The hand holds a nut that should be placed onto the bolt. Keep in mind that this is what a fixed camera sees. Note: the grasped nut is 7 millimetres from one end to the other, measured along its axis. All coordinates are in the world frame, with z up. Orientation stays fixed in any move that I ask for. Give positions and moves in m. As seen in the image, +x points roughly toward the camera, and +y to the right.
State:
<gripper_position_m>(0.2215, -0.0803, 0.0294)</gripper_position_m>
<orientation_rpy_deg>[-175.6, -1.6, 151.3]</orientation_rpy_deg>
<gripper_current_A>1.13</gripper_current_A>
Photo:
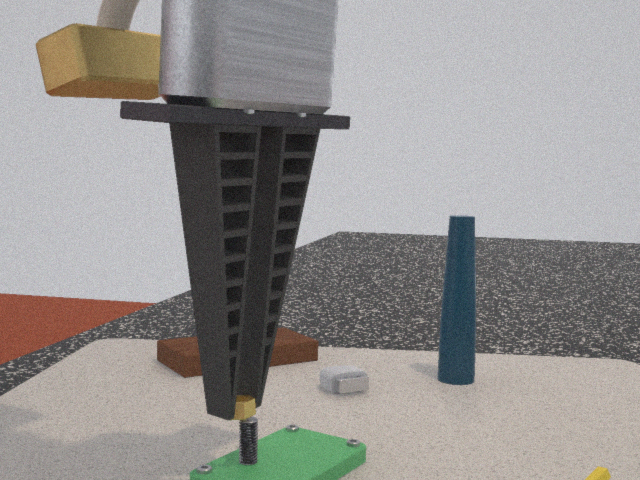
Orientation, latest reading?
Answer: [-175.6, -1.6, 151.3]
